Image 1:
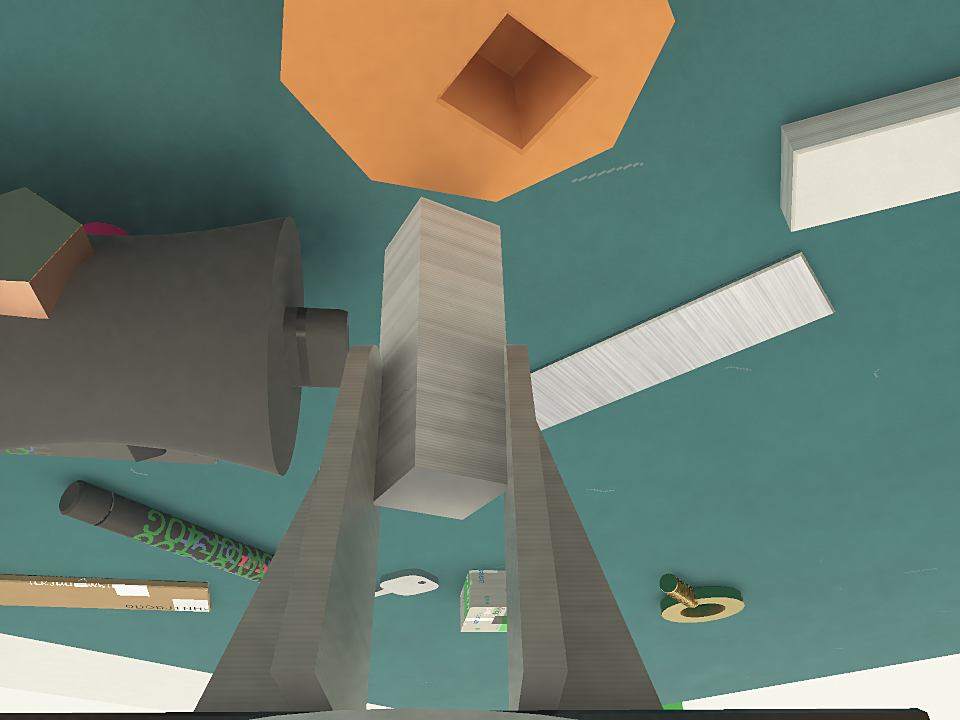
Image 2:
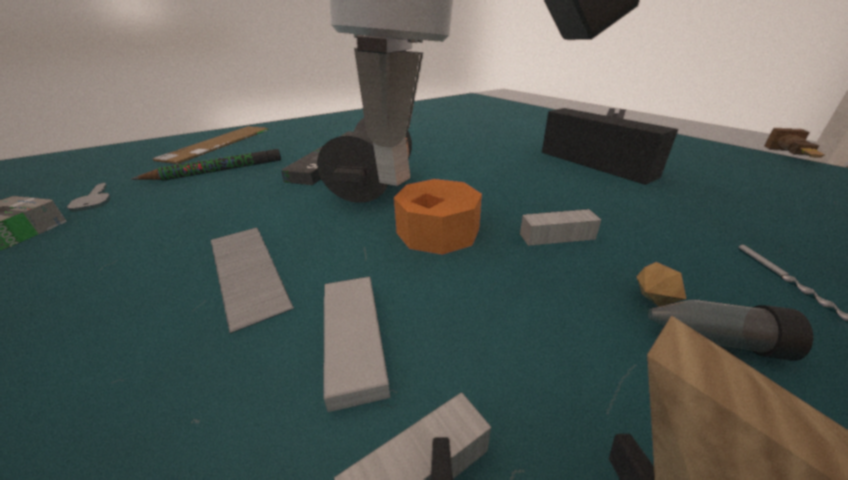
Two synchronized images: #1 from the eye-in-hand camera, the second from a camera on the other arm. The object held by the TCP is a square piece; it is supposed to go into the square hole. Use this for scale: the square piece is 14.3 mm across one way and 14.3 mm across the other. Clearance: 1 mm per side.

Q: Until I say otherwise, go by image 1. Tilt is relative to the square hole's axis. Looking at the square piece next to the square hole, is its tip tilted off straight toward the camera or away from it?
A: Its tip is tilted off toward the camera.
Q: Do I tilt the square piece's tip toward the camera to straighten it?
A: No.
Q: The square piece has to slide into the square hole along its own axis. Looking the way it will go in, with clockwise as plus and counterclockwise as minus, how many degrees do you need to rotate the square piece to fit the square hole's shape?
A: +8°
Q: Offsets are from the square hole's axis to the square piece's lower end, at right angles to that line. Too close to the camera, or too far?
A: Too far.
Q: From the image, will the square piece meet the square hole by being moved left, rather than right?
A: No
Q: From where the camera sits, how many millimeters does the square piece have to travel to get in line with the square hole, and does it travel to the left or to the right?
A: 13.1 mm, to the right
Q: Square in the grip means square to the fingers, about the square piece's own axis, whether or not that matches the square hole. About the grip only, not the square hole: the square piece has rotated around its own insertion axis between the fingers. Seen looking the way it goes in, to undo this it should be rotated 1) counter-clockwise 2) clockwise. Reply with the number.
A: 1
